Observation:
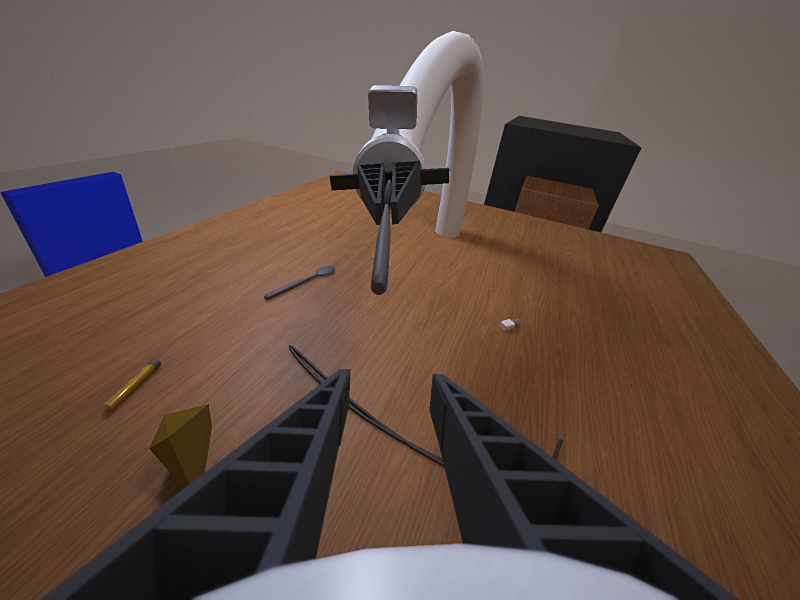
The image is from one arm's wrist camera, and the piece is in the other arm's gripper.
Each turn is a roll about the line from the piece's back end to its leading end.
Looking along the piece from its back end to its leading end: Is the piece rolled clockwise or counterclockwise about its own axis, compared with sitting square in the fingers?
counterclockwise

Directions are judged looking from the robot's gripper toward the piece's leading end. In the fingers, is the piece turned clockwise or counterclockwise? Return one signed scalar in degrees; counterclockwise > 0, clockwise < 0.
9.9

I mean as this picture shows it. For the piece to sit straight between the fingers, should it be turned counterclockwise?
yes

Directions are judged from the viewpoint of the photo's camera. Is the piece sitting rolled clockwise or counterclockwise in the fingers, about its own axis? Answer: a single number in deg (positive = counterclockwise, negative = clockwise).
-9.9
